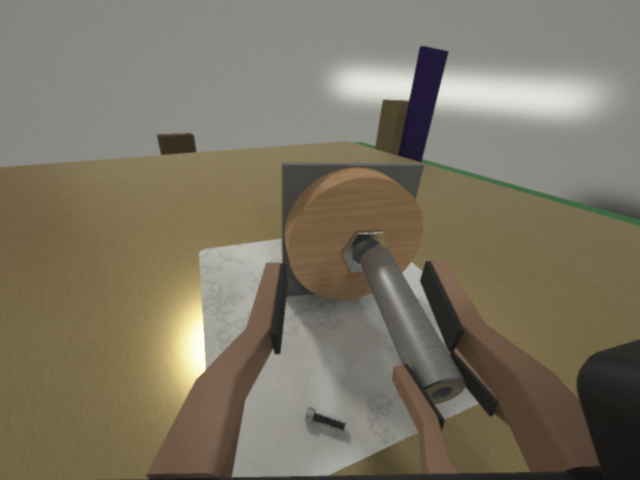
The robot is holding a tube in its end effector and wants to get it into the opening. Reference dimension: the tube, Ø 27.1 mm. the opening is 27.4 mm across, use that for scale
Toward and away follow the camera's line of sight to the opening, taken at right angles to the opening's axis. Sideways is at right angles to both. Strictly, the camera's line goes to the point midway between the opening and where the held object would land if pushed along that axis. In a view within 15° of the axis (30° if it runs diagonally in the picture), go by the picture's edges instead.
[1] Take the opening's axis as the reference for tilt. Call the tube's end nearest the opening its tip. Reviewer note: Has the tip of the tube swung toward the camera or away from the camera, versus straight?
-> The tip has swung 2° toward the camera.
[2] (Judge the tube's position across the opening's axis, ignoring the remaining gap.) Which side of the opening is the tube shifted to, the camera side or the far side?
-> The camera side, 3 mm.
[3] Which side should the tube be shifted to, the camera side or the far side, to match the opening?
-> The far side, 3 mm.
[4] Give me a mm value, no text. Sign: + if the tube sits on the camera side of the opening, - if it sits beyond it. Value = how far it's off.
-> 3
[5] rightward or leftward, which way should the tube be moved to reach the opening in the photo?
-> leftward
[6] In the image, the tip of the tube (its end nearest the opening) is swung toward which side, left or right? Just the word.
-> right
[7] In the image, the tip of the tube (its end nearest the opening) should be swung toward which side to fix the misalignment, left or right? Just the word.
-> left
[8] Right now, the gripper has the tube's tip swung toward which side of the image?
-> Right
